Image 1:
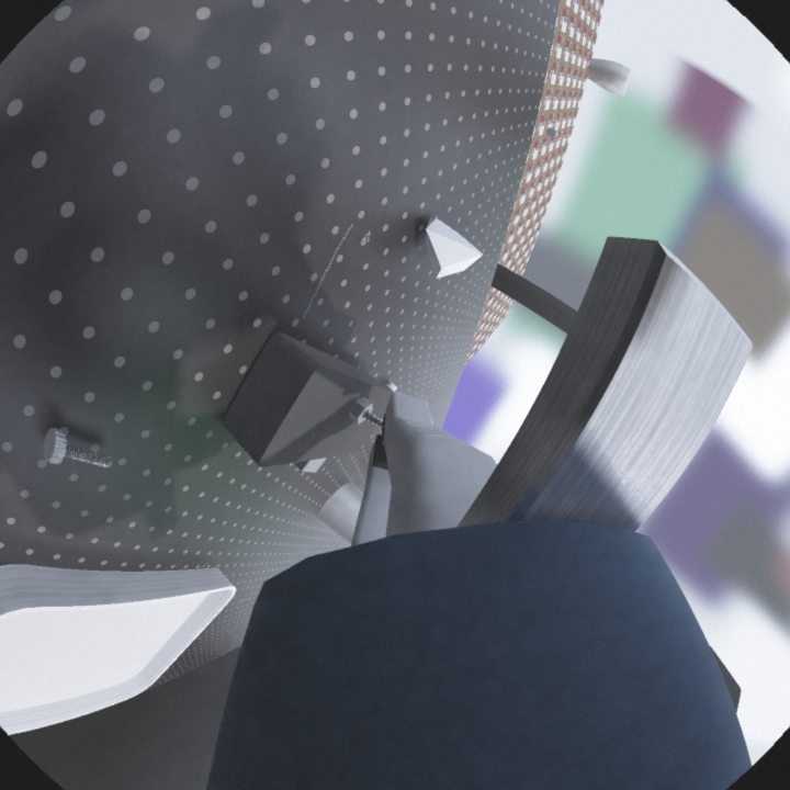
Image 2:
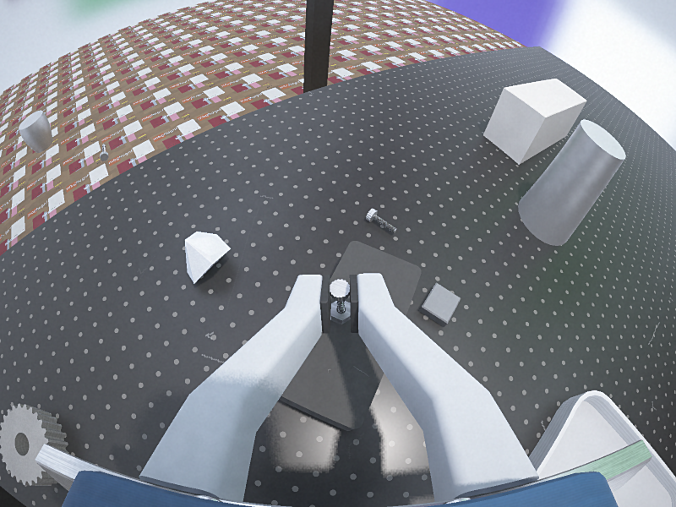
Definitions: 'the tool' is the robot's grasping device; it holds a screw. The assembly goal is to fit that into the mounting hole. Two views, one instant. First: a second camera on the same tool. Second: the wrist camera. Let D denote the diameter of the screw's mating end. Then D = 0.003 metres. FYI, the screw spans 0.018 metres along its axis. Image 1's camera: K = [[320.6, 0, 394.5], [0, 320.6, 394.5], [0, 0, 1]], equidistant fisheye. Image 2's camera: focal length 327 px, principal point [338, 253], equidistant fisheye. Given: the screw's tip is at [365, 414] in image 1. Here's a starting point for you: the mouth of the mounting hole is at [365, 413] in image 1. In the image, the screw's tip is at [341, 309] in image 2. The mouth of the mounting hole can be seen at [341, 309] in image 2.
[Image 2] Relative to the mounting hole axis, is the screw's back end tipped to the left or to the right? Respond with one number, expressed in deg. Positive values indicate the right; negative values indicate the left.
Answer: -7

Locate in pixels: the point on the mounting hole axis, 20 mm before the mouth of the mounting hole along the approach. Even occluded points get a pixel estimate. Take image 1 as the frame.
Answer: [407, 446]

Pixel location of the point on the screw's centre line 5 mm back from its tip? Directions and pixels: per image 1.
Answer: [376, 421]

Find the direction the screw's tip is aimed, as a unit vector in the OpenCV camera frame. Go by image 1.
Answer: [-0.82, -0.47, 0.33]

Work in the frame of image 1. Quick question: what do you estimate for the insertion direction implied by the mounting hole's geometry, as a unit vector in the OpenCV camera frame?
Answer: [-0.77, -0.57, 0.29]

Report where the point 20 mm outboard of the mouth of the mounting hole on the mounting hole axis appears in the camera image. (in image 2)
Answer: [346, 285]

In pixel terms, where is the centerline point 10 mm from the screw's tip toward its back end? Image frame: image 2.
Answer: [340, 298]

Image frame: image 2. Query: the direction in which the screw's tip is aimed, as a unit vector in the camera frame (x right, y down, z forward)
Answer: [0.04, 0.56, 0.83]

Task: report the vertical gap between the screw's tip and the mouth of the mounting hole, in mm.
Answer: 0

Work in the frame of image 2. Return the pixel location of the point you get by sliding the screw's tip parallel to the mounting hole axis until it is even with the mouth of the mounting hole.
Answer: [341, 309]

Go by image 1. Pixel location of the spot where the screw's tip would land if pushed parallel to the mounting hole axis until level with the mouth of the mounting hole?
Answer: [365, 414]
